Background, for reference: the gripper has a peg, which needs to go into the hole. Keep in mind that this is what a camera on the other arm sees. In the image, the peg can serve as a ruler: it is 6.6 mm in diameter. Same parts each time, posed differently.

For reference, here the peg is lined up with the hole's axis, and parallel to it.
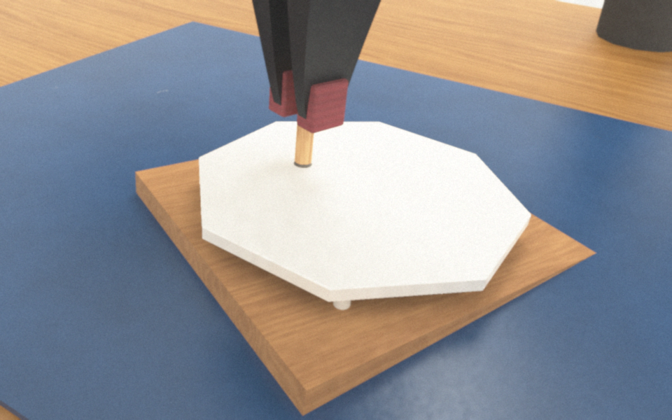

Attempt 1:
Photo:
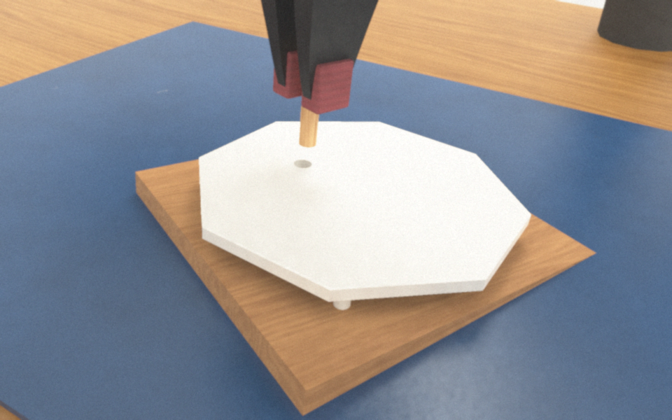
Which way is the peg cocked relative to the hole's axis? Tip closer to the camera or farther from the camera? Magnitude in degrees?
0.0°
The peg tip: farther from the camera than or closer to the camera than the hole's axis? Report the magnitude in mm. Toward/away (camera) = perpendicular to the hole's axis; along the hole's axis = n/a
1.1 mm farther
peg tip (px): [307, 143]
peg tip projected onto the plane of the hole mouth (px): [306, 162]
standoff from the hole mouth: 7.8 mm

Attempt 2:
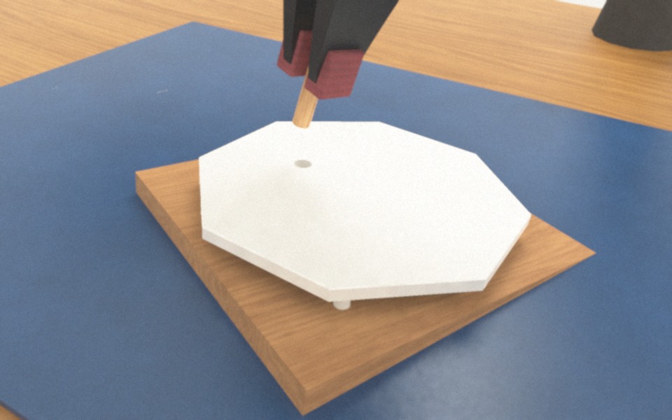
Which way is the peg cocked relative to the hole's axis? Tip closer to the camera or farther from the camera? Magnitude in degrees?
3.9° farther
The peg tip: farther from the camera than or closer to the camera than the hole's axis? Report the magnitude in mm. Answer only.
3.5 mm farther
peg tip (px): [300, 123]
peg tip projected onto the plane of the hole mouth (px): [298, 159]
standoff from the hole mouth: 14.5 mm

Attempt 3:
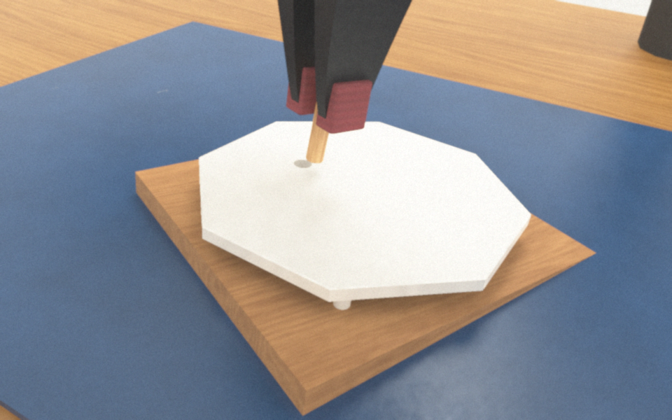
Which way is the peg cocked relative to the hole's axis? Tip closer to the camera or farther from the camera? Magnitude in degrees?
5.5° farther
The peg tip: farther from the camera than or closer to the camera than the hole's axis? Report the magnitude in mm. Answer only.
4.3 mm closer
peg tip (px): [314, 158]
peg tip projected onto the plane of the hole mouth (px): [313, 170]
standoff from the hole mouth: 4.8 mm

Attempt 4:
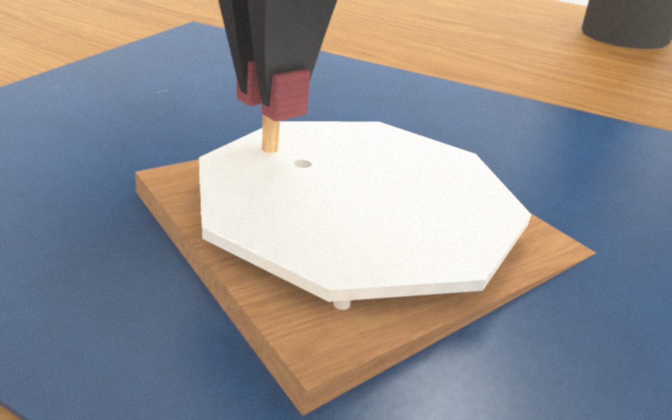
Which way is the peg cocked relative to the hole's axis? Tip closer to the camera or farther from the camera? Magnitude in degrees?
1.3° closer
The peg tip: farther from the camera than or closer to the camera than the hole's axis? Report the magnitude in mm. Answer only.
10.0 mm farther
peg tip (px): [270, 149]
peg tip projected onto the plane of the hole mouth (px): [270, 149]
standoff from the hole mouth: 0.2 mm

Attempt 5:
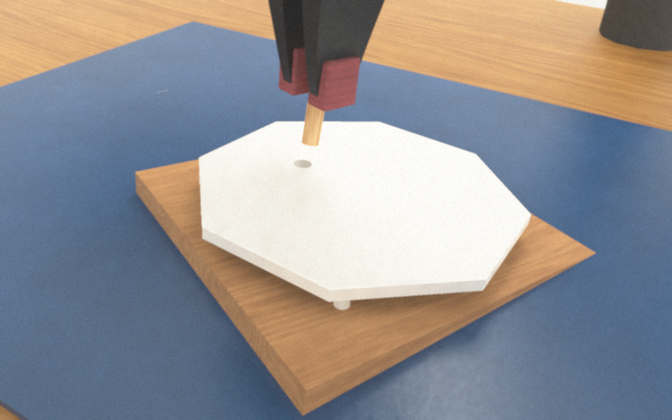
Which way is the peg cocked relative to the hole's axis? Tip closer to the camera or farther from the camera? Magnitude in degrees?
8.3° closer
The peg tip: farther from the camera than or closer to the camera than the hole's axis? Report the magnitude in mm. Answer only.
0.5 mm closer
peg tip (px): [310, 143]
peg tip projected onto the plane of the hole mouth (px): [308, 164]
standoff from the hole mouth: 8.8 mm

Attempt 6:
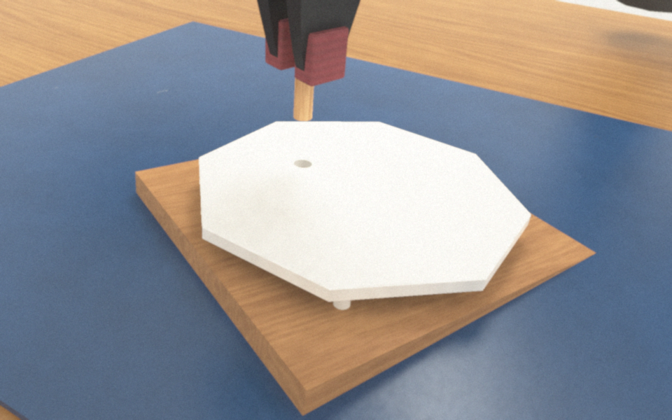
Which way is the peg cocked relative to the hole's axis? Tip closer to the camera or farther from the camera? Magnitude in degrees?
3.0° farther
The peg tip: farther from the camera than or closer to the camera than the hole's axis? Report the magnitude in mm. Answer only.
2.0 mm closer
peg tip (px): [302, 117]
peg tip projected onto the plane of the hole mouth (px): [299, 165]
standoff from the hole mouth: 19.5 mm
